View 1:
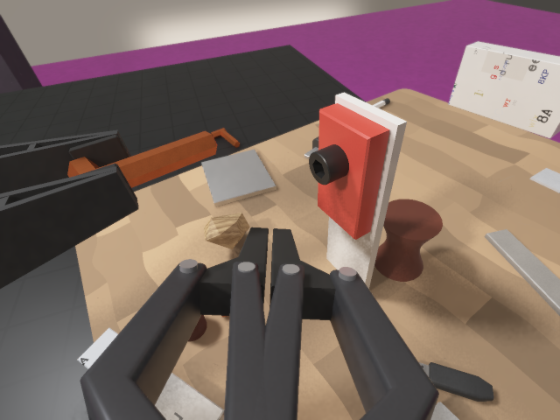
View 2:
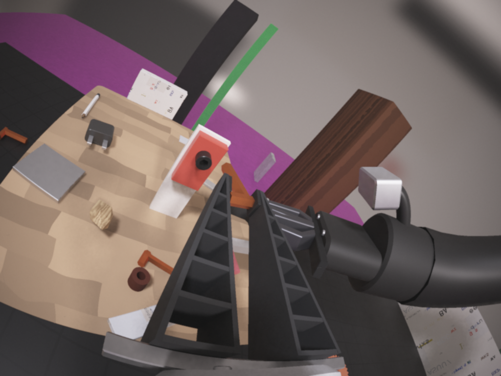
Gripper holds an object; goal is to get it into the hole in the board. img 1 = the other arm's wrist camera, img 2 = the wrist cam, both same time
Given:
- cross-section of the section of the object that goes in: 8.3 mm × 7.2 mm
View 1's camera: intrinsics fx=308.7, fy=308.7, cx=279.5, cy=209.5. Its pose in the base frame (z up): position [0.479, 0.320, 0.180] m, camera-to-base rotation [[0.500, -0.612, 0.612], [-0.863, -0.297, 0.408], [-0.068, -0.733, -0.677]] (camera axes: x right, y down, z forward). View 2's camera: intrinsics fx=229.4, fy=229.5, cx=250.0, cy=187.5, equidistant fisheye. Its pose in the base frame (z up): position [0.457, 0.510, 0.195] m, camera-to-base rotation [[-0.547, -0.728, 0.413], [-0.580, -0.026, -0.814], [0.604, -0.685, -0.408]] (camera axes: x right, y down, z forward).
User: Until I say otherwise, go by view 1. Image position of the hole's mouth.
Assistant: (318, 169)
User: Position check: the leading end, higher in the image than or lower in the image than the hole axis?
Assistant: Higher
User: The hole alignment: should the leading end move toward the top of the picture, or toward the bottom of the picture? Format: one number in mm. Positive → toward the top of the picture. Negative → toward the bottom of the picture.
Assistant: -24.4
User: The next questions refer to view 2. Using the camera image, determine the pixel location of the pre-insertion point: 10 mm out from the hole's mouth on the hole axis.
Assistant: (204, 169)
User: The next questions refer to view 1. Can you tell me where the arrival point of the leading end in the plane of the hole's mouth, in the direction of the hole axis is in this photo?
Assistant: (317, 105)
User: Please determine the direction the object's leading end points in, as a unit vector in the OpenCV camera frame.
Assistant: [0.75, -0.43, 0.51]
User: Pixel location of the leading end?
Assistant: (211, 142)
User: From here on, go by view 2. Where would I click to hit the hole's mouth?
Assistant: (203, 163)
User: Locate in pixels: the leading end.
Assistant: (225, 166)
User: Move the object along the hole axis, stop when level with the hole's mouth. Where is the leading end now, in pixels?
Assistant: (219, 138)
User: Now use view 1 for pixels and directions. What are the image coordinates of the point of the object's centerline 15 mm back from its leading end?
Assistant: (170, 157)
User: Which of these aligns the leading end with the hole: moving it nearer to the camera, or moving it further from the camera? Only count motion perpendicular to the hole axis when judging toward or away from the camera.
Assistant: Further
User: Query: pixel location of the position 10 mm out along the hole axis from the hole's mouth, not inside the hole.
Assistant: (300, 177)
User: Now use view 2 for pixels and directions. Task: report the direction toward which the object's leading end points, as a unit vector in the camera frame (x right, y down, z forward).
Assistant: [-0.39, -0.63, 0.67]
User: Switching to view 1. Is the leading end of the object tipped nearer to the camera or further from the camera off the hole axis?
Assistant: Further
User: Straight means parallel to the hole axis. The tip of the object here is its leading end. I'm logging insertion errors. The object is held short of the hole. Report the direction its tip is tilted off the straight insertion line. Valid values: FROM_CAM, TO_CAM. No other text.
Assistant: FROM_CAM
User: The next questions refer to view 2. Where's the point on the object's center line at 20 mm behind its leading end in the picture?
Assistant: (235, 183)
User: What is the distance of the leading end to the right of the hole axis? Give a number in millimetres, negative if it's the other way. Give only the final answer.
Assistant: 17.4
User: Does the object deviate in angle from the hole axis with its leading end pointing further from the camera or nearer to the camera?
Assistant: Nearer
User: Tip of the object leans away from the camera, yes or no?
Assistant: No
